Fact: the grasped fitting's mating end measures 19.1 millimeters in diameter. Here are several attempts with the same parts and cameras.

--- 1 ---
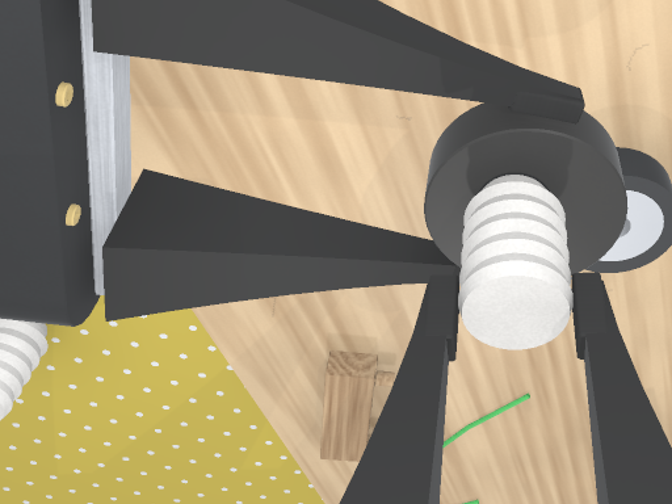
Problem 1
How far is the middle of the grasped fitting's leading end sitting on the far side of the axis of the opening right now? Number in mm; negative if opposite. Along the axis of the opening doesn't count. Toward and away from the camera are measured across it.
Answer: 0.0
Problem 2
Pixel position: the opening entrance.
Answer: (514, 202)
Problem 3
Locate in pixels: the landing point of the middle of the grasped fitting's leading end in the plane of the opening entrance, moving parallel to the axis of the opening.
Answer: (514, 202)

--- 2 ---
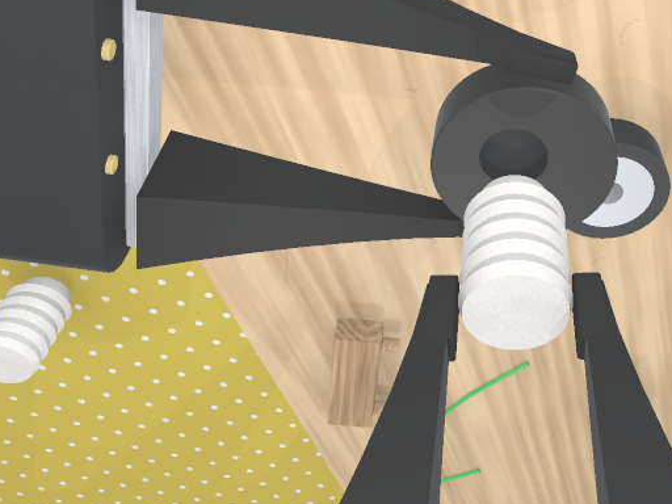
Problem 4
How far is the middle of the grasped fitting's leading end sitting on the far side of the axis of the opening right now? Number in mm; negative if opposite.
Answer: 0.0
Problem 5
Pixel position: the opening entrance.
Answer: (513, 157)
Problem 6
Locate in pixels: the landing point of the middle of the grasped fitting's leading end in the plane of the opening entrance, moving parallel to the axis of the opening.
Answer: (513, 157)
